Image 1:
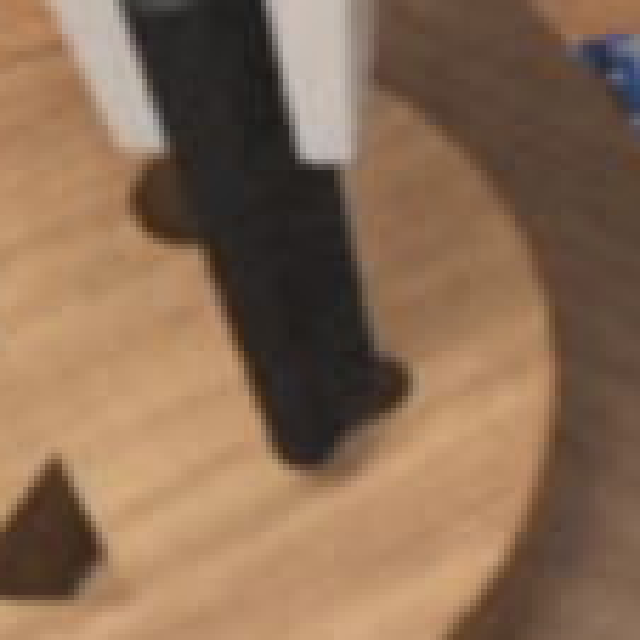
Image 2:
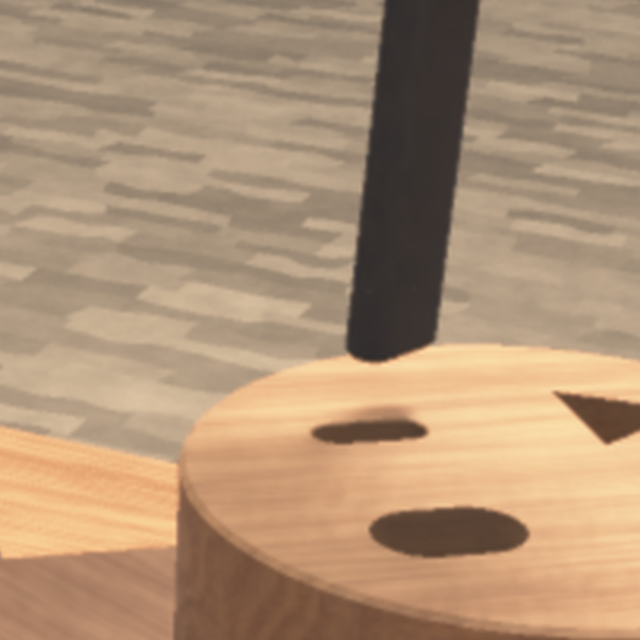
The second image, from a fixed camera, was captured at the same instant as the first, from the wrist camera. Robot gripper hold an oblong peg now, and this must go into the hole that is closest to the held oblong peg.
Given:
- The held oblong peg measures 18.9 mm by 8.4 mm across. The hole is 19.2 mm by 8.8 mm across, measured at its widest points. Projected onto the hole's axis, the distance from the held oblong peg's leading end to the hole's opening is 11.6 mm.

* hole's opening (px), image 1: (342, 402)
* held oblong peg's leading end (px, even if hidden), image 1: (325, 406)
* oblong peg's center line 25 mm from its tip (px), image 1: (298, 308)
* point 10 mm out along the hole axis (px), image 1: (337, 366)
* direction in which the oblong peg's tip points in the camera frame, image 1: [-0.02, 0.58, 0.82]
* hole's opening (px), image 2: (370, 430)
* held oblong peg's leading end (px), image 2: (389, 350)
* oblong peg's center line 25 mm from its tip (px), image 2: (408, 199)
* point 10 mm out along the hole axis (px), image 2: (373, 372)
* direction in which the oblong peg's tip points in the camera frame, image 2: [-0.10, 0.91, 0.40]
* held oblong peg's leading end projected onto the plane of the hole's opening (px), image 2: (385, 417)
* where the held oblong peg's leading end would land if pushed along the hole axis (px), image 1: (332, 447)

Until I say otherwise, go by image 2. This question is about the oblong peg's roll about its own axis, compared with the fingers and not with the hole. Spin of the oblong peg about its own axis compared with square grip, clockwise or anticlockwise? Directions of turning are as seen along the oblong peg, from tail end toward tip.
clockwise

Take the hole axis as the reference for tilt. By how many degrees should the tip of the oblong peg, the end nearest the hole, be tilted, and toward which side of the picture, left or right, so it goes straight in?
3° to the right

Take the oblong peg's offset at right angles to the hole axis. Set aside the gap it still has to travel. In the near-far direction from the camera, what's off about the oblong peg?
It's too far from the camera.

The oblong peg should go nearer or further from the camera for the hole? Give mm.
Nearer, 6.0 mm.

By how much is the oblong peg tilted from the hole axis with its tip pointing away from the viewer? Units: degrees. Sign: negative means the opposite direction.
-1

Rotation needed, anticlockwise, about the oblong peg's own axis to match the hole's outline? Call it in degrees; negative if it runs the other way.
-35

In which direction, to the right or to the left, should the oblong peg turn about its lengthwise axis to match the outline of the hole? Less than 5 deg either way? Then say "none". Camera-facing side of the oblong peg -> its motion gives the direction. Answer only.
left

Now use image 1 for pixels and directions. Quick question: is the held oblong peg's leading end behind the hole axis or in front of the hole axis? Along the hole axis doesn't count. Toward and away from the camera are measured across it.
in front

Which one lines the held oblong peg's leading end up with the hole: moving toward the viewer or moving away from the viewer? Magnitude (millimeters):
away, 6.1 mm
